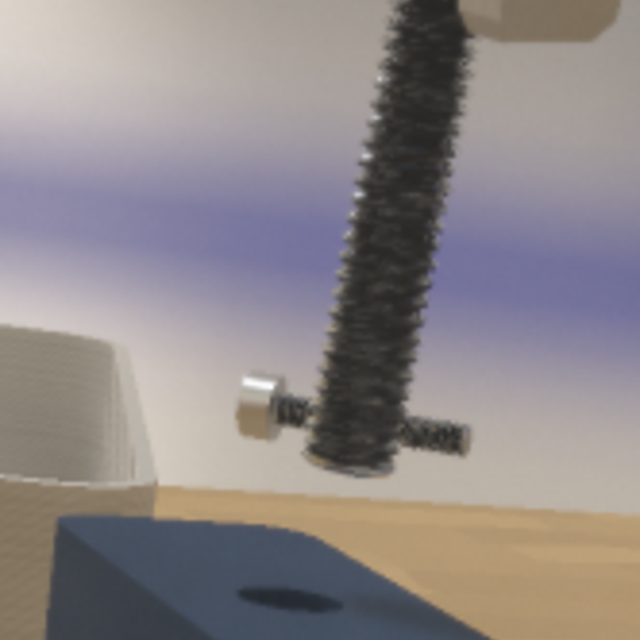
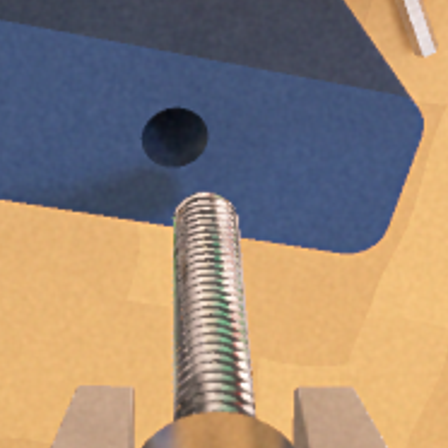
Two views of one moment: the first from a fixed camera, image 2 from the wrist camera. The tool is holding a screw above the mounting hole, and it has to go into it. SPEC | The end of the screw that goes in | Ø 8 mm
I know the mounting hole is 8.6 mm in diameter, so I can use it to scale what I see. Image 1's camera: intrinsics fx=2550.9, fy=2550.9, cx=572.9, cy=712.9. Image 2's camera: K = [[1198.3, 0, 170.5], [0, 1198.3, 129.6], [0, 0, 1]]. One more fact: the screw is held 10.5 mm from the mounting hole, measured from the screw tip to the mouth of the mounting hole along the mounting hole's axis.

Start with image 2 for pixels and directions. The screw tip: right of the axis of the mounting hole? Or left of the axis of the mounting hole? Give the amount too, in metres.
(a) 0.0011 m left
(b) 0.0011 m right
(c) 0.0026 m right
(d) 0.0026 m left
b
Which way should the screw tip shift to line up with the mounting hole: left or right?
left
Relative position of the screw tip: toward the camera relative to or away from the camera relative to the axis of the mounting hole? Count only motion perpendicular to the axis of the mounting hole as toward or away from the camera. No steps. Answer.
away
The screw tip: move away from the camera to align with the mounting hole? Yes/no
no
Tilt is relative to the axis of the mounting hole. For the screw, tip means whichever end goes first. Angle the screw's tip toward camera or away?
toward
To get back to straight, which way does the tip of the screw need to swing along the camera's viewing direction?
Toward the camera
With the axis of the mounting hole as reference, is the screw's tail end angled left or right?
left
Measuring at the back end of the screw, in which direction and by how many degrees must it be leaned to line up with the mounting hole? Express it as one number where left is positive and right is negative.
-6°
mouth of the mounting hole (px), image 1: (289, 599)
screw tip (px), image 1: (347, 464)
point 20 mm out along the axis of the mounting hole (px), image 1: (320, 348)
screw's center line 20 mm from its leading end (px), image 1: (395, 220)
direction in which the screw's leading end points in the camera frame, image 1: [-0.22, 0.93, 0.31]
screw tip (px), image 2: (205, 218)
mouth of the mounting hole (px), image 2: (174, 138)
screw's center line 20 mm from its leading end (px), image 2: (209, 314)
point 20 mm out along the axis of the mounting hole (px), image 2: (195, 217)
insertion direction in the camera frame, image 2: [-0.11, -0.44, 0.89]
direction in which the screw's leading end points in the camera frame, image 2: [0.00, -0.44, 0.90]
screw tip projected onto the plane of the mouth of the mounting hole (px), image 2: (194, 177)
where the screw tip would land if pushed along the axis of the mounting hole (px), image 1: (331, 591)
